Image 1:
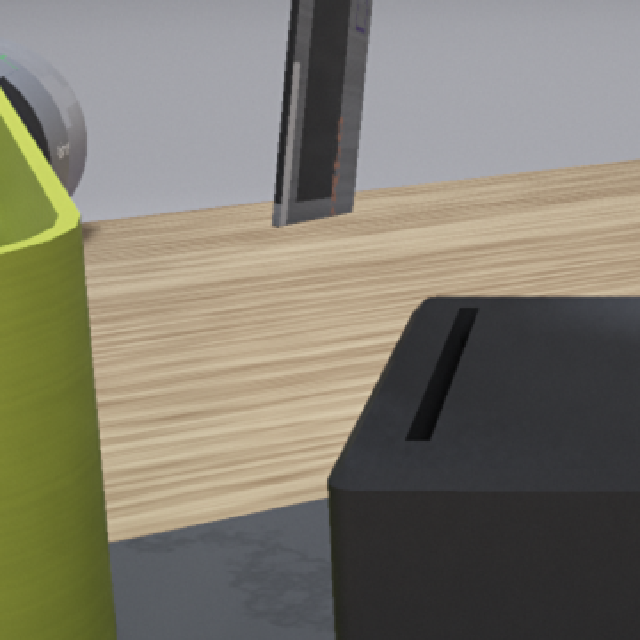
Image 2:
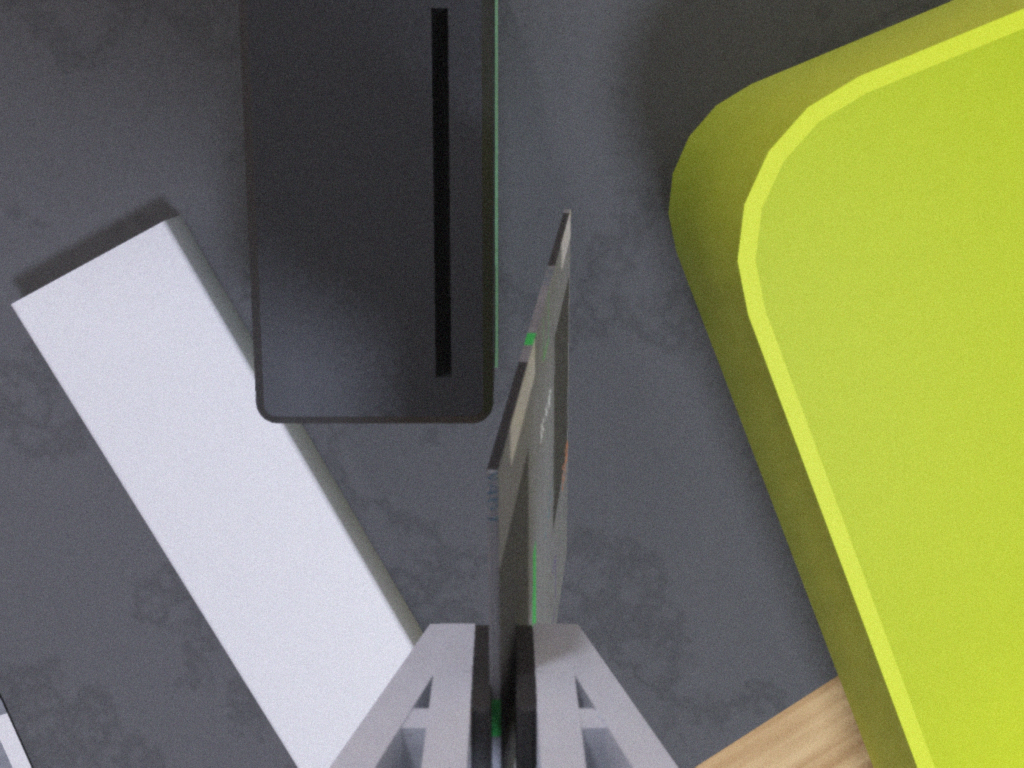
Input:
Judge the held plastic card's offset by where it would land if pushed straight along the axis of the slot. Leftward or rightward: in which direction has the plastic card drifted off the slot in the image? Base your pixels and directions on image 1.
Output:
Leftward

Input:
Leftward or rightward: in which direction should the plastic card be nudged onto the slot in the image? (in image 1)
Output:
Rightward

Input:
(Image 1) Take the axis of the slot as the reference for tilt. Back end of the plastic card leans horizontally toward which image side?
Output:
Right

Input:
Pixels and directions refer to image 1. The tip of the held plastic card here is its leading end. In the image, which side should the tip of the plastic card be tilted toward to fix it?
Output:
Right

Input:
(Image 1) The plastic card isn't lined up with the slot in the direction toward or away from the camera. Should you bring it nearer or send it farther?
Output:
Nearer

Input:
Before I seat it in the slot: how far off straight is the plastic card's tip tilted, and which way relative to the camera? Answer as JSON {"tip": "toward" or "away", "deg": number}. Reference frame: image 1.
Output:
{"tip": "toward", "deg": 8}
